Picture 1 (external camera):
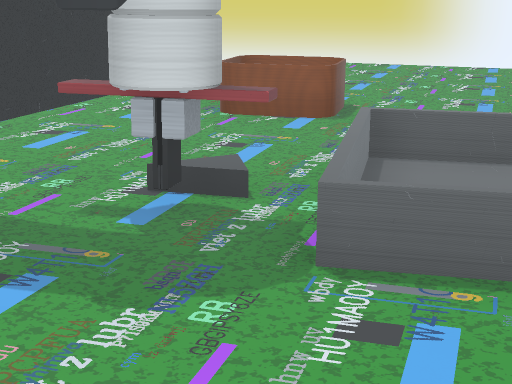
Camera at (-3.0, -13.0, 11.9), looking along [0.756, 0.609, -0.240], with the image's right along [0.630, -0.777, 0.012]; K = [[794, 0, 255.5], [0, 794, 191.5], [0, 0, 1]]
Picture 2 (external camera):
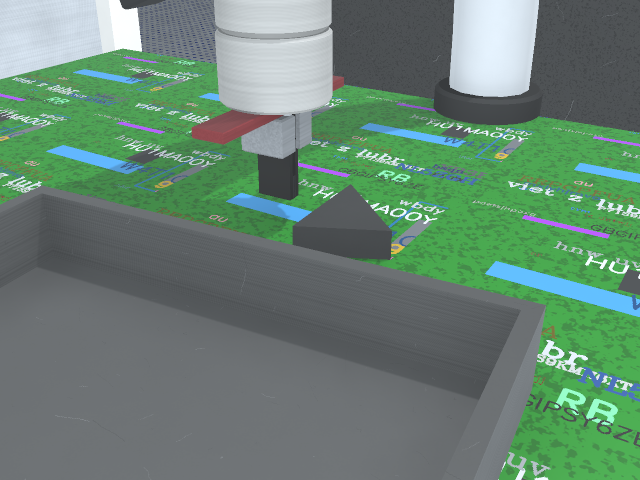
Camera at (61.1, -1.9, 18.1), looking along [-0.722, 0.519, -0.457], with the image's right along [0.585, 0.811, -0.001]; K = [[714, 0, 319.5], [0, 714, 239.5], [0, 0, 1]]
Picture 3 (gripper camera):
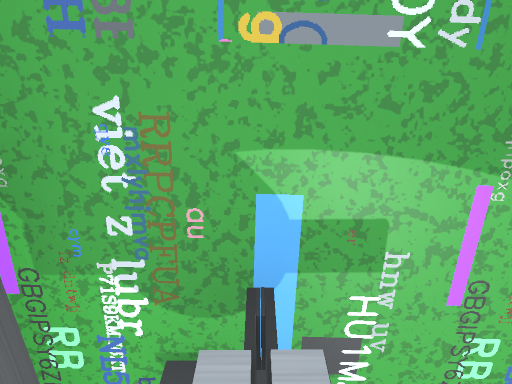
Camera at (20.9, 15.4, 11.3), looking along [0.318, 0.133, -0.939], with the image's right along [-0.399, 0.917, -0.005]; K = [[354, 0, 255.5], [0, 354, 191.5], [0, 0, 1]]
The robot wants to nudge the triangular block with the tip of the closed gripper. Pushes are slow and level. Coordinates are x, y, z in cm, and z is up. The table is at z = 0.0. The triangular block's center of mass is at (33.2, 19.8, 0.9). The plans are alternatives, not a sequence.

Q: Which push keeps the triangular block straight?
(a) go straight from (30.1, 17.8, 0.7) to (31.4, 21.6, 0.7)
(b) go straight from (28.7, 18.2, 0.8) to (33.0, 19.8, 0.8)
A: (b)

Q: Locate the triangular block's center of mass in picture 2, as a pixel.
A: (344, 226)
